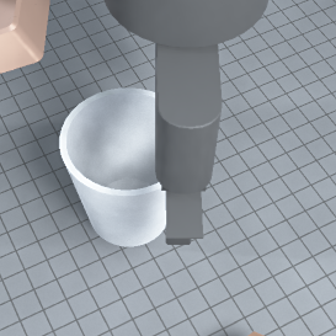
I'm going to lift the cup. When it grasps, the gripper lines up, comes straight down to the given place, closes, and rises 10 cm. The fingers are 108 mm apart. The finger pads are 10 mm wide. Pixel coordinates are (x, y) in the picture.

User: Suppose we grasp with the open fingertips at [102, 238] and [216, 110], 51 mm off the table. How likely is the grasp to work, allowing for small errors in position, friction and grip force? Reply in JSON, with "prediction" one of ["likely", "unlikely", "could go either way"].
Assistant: {"prediction": "could go either way"}
